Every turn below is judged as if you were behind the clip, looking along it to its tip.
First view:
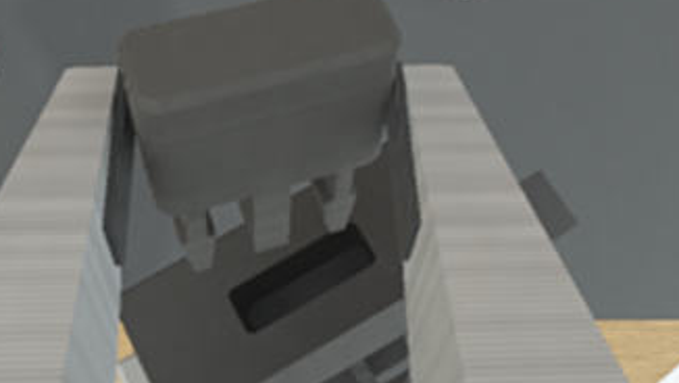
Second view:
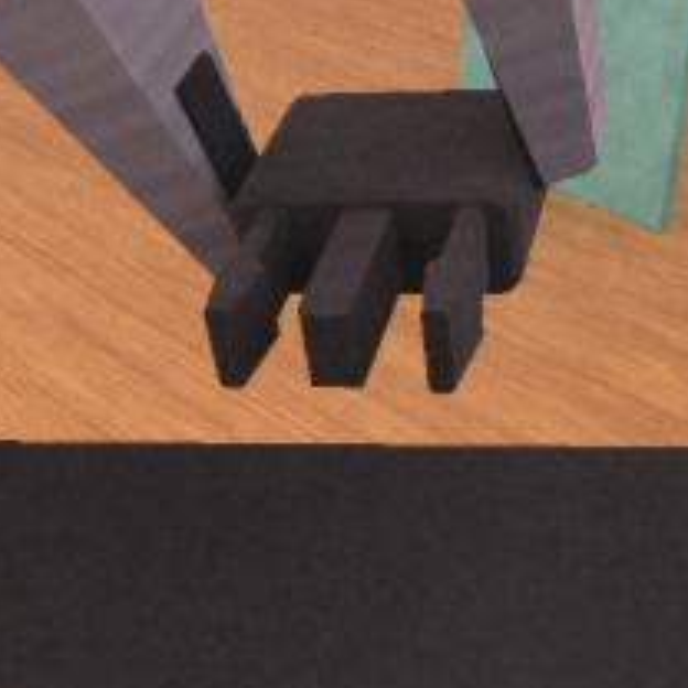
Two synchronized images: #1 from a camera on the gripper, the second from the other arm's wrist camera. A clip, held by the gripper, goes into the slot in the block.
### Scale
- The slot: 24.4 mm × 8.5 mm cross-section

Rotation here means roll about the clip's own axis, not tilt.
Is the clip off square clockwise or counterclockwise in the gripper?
counterclockwise

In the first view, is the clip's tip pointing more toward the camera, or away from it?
away
